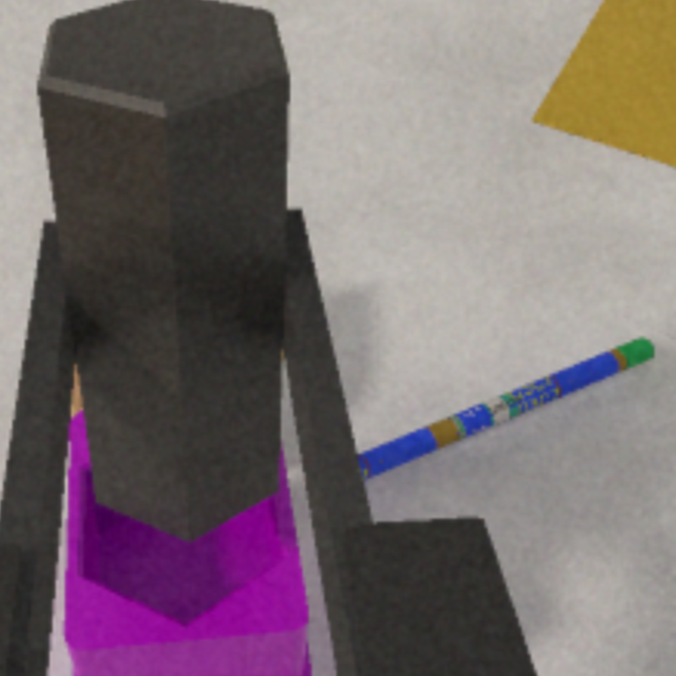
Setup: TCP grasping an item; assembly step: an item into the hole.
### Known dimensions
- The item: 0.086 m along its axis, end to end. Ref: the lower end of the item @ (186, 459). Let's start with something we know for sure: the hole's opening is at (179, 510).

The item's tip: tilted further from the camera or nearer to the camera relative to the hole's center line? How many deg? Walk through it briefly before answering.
If it were straight, the item would be seen about 32° from end-on
It's seen about 40° from end-on
Its rear end leans 40 - 32 = 8° further from the camera, so its tip points nearer to the camera
=> nearer, 8 degrees
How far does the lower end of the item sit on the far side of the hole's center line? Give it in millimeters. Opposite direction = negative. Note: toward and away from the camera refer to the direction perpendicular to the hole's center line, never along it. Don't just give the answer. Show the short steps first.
Tip at (186, 459), hole at (179, 510)
Gap along the axis ≈ 15.3 mm
Pushed straight in, it lands at (189, 501)
Its miss has a component of 7.8 px further from the camera
Scale that way ≈ 4.66 px/mm
Offset = 7.8 / 4.66 = 1.7 mm
=> 1.7
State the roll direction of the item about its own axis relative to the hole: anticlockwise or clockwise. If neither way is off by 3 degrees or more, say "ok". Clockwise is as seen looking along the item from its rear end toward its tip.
ok
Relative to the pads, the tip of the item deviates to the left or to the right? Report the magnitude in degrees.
0 degrees
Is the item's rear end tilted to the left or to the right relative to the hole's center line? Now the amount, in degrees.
right, 1 degree
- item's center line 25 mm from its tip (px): (180, 362)
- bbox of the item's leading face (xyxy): [104, 393, 270, 535]
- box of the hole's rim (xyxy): [82, 420, 280, 615]
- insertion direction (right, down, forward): [0.03, 0.73, 0.68]
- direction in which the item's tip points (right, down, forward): [0.03, 0.82, 0.57]
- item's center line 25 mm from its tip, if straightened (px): (180, 378)
